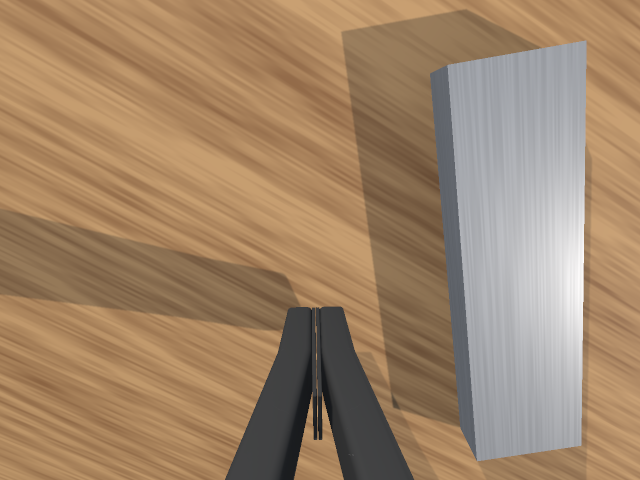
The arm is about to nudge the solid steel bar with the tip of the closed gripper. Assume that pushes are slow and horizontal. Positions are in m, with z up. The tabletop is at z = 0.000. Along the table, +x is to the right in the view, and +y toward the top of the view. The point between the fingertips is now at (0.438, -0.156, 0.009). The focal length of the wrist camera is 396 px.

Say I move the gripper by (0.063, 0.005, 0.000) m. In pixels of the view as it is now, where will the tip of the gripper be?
(513, 311)

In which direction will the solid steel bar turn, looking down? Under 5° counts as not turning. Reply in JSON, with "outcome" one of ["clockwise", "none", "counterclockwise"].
{"outcome": "counterclockwise"}

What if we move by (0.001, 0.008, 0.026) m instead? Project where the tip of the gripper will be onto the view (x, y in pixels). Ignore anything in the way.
(319, 349)

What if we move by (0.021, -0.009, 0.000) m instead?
(378, 352)
